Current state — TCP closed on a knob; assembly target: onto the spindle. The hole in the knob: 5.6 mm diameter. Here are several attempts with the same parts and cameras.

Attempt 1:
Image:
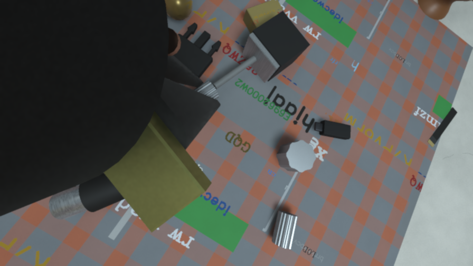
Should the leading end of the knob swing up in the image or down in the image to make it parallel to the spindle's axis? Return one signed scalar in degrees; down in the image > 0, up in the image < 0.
-1.0
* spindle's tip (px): x=214, y=86

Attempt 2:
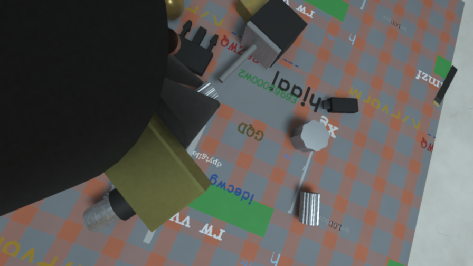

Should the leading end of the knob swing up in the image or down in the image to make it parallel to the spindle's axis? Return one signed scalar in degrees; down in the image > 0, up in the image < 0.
-8.6
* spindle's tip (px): x=220, y=80

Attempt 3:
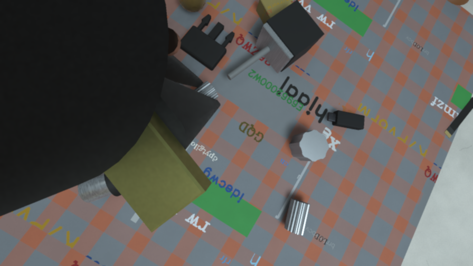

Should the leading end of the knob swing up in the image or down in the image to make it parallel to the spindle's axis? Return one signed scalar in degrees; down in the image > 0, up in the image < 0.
0.0
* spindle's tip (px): x=228, y=77

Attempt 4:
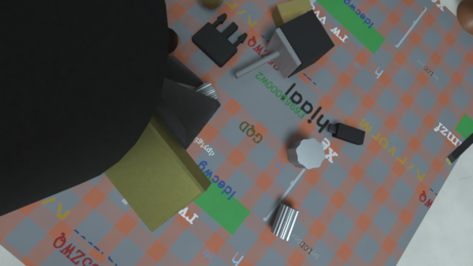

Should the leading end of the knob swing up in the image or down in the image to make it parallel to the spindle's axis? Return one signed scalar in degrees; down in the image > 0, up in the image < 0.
-1.5
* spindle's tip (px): x=235, y=76

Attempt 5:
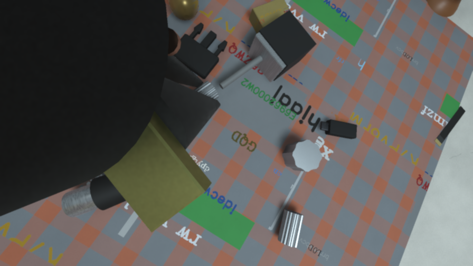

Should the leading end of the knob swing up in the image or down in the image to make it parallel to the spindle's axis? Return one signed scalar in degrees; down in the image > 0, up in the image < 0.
0.0
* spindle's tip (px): x=221, y=86

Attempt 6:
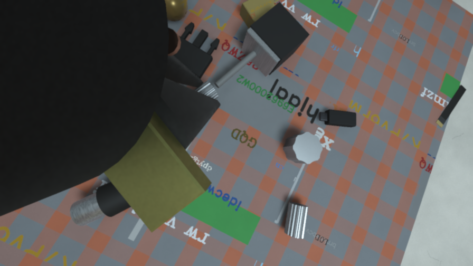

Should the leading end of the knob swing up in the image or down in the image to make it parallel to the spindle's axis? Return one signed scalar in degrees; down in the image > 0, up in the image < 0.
-4.4
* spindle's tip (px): x=216, y=85

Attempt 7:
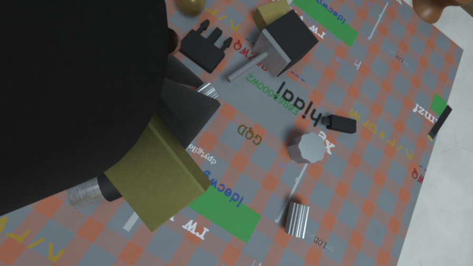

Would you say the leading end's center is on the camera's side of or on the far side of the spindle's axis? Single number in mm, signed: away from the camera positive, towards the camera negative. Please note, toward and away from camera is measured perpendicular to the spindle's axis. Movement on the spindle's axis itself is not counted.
0.4

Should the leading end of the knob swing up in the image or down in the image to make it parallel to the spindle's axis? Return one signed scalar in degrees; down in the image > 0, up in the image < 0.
1.4
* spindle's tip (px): x=228, y=79
